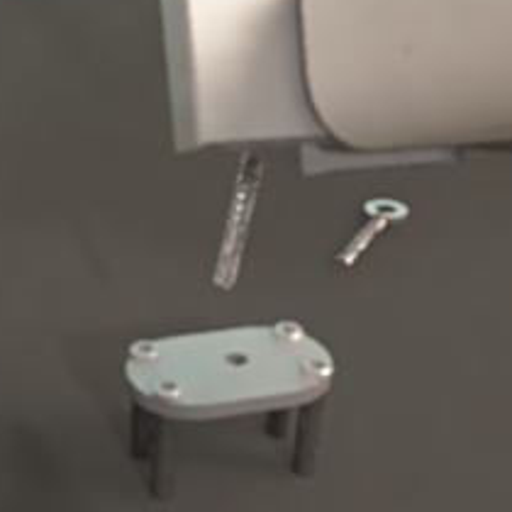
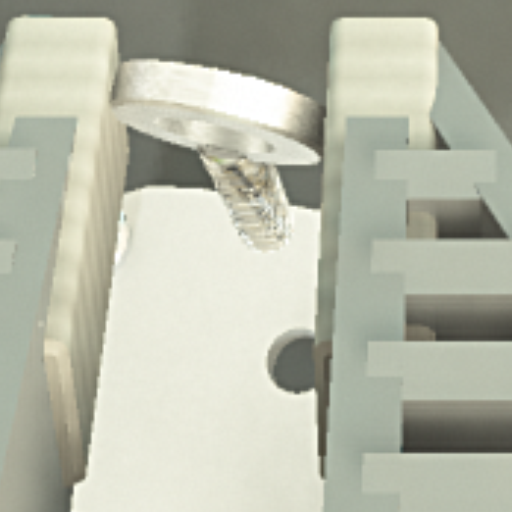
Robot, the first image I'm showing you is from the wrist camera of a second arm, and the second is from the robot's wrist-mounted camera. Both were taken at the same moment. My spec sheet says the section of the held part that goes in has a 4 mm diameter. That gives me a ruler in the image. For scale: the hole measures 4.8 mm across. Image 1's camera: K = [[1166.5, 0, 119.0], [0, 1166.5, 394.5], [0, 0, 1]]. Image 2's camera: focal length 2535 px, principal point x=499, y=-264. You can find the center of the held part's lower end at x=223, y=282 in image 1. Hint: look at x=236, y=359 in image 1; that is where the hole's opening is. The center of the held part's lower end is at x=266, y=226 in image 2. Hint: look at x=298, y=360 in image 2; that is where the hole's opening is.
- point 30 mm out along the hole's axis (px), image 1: x=248, y=223
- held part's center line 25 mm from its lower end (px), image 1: x=251, y=168
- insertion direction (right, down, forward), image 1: [-0.02, 0.83, 0.55]
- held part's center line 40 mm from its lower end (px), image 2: x=219, y=111
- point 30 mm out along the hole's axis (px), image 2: x=222, y=267
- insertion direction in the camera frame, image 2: [0.09, 0.42, 0.90]
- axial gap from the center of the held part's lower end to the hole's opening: 14.4 mm
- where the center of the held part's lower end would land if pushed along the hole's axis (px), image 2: x=299, y=273
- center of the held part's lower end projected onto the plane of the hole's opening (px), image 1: x=218, y=344

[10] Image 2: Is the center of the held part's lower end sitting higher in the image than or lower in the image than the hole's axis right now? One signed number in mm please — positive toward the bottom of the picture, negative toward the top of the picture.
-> -6.5

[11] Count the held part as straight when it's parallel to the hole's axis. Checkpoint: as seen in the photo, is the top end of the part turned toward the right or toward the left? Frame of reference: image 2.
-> right

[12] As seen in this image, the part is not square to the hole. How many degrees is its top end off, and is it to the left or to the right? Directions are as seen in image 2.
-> 6 degrees, to the right

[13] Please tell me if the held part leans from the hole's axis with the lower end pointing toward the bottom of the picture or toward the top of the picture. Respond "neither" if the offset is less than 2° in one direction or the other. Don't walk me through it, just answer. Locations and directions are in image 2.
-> up

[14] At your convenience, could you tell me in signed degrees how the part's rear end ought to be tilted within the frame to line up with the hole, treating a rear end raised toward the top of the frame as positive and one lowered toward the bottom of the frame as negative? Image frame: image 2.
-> +5°

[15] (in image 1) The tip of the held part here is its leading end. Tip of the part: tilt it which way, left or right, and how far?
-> 8° to the right

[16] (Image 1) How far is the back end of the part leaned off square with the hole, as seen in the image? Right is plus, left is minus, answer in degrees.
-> 8°
